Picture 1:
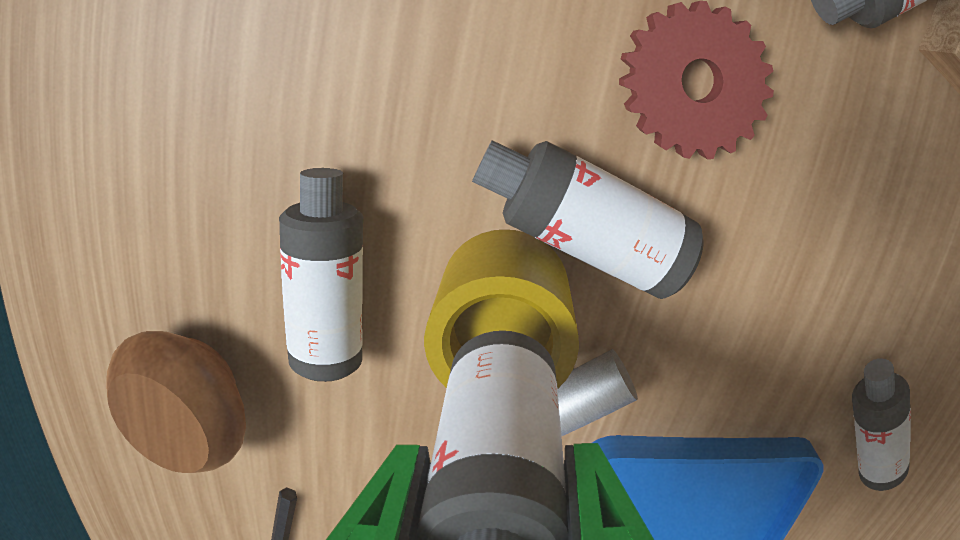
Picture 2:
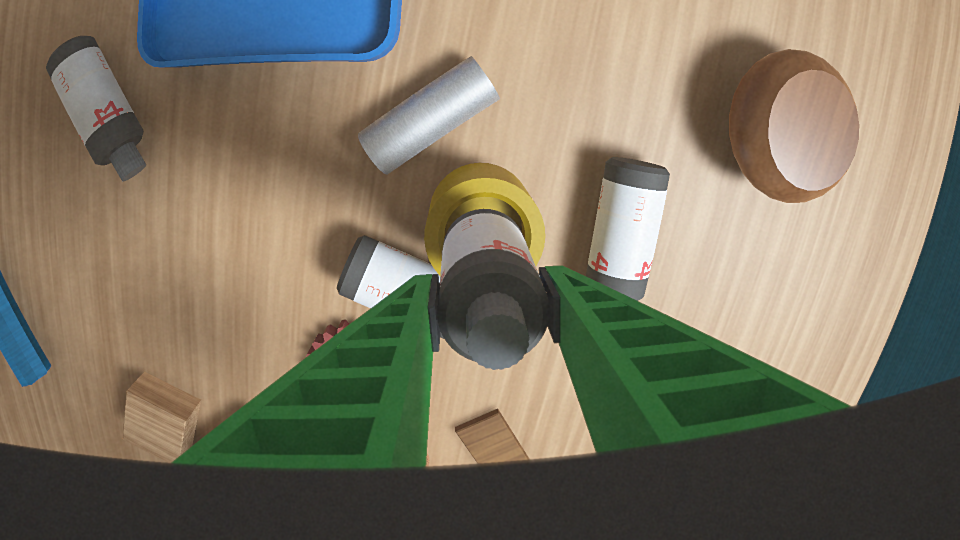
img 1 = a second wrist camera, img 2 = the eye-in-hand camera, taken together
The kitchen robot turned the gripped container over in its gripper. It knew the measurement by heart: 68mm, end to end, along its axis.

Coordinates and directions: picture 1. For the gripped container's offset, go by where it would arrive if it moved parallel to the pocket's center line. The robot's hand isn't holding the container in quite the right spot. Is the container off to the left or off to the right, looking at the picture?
It's off to the right.

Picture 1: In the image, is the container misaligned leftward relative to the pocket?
No
